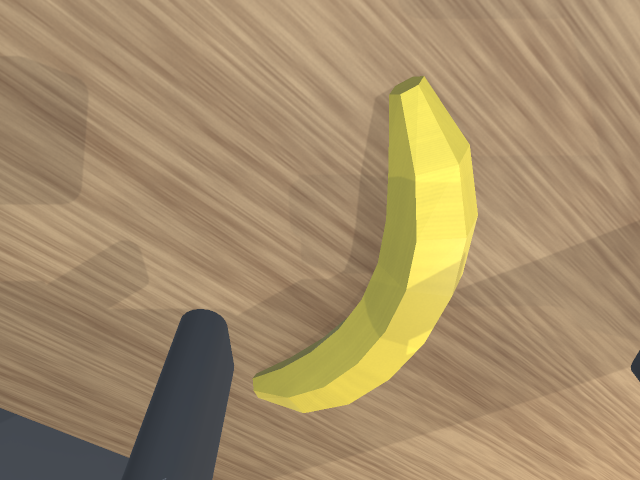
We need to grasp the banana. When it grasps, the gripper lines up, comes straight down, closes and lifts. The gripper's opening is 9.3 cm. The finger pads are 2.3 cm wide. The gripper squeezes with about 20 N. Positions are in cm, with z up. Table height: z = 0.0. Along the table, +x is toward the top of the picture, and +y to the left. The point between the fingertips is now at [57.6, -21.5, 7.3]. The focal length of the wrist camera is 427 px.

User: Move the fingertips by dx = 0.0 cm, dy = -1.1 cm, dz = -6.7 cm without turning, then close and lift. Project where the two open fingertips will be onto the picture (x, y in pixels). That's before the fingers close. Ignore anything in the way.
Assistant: [294, 201] and [555, 200]

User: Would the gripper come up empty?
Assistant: No.

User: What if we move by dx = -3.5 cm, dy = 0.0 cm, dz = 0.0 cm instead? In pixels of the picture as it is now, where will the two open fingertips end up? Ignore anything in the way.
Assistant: [245, 435] and [589, 432]

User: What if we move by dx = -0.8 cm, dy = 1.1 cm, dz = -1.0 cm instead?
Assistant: [197, 339] and [562, 336]

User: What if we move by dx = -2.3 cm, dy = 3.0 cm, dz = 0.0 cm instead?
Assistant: [125, 409] and [490, 406]

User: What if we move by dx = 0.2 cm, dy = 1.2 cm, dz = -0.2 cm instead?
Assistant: [175, 333] and [587, 330]

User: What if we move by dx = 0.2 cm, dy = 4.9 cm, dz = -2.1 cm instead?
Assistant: [58, 281] and [411, 279]

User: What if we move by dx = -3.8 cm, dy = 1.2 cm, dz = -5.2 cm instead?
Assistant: [233, 309] and [481, 308]

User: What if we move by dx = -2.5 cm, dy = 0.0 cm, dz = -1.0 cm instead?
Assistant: [247, 383] and [583, 380]
